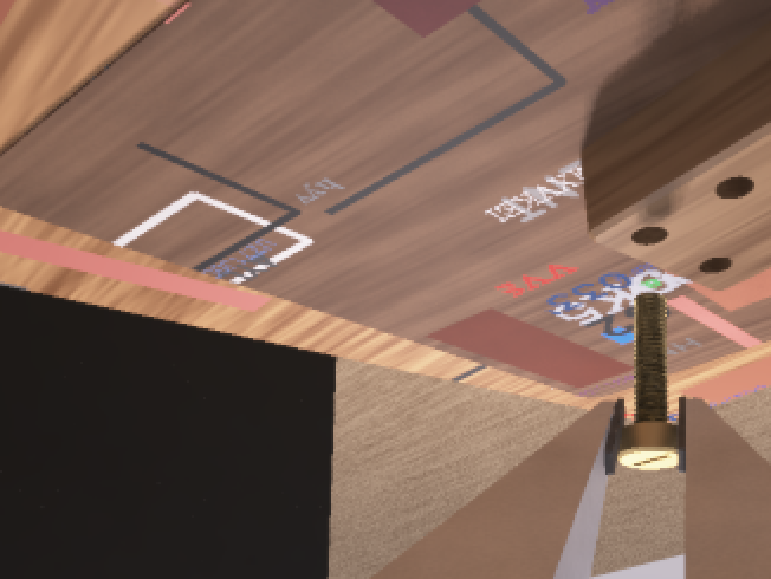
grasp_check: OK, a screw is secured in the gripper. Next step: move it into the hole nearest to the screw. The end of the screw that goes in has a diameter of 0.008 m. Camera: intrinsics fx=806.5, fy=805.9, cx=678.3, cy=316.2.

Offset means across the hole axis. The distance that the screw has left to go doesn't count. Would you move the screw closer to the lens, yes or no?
Yes
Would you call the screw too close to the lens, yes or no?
No
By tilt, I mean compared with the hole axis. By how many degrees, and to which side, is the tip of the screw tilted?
6° to the right
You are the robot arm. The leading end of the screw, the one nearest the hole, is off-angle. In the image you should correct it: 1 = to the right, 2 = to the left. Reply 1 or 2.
2
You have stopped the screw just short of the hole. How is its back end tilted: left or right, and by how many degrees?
Left, 6°
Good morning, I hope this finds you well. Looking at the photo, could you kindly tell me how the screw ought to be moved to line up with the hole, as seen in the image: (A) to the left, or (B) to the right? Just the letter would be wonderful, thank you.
B
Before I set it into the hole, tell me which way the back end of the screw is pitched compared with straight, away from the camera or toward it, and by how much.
Toward the camera by 3°
